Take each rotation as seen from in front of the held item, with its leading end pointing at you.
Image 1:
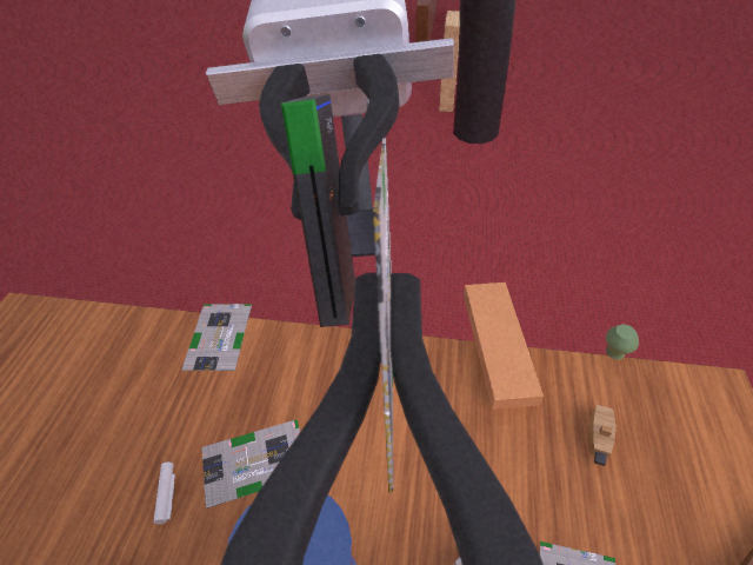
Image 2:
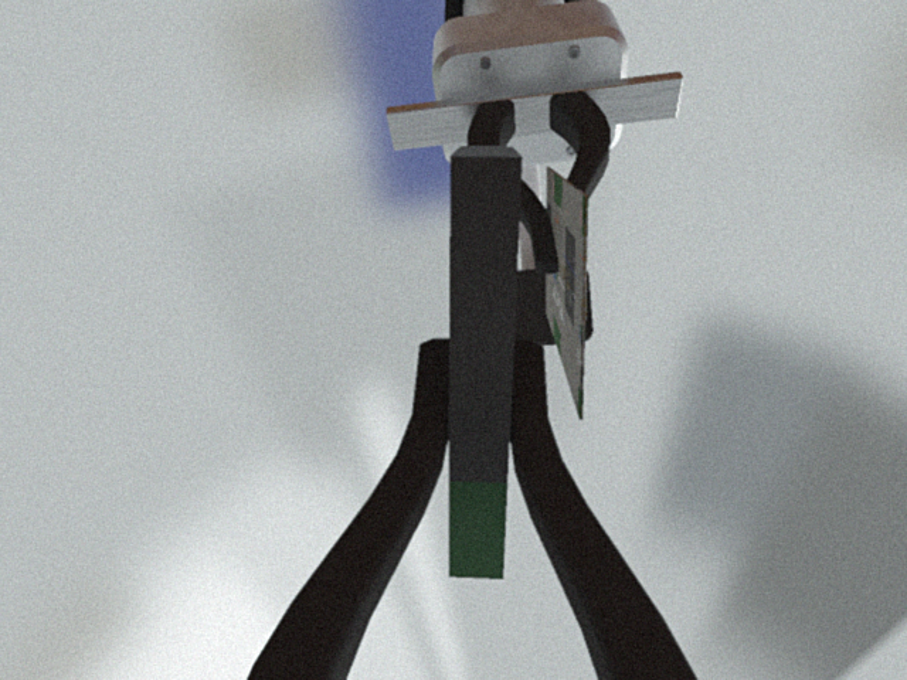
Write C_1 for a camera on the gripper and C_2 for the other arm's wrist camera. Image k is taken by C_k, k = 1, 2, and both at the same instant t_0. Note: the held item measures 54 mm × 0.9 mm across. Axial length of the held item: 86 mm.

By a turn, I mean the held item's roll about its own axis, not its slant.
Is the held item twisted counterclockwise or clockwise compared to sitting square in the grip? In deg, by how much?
clockwise, 3°
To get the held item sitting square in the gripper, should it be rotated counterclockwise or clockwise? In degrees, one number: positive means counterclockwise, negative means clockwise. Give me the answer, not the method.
3
